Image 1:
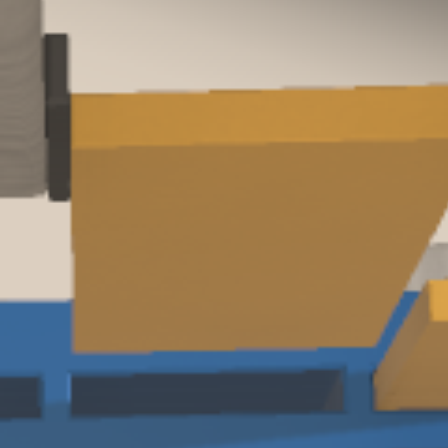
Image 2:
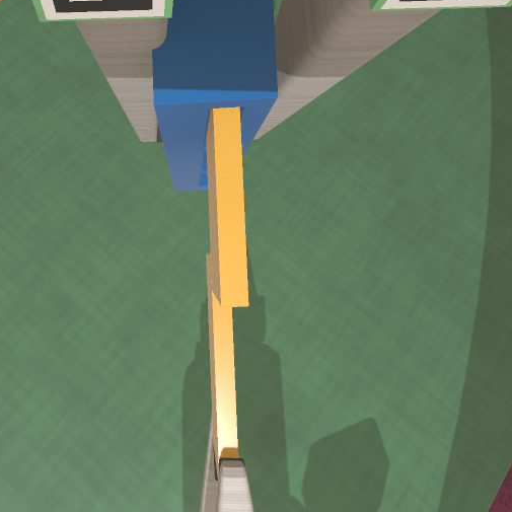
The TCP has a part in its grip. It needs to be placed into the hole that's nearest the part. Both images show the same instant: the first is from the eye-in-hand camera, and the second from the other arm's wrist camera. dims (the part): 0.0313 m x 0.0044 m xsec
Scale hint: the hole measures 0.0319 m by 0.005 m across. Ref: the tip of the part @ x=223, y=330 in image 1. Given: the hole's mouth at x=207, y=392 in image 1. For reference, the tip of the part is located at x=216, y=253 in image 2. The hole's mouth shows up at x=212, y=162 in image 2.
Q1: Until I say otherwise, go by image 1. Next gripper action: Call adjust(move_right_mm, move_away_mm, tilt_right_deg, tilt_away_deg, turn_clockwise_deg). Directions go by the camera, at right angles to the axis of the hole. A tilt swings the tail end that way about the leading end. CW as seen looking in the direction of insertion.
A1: adjust(0.0, 0.2, 0, 0, 0)
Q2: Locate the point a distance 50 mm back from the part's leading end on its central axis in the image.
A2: x=270, y=137
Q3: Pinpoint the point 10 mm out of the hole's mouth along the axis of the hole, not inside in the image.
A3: x=213, y=367
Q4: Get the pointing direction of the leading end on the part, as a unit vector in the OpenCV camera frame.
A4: [0.03, 0.23, 0.97]
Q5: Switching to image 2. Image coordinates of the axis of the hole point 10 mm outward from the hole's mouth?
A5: x=213, y=199
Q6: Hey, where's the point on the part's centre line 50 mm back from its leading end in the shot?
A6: x=224, y=449
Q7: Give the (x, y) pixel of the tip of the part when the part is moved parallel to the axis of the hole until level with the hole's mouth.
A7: x=212, y=162
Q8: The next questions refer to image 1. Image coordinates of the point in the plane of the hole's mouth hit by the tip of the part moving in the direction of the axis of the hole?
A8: x=207, y=393
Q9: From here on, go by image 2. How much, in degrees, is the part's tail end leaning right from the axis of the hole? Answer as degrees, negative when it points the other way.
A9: 0
